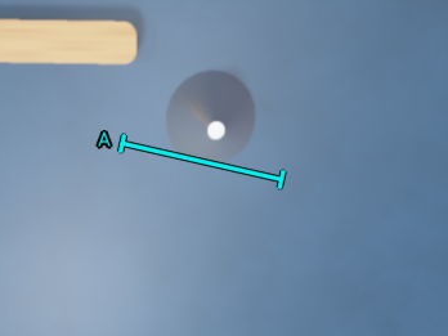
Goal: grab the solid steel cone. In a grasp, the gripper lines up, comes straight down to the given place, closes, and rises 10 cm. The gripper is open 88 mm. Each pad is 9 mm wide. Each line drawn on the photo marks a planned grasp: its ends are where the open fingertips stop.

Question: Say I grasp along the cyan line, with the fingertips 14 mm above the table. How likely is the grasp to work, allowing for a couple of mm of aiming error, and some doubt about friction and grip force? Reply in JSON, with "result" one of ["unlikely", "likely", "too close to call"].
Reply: {"result": "unlikely"}
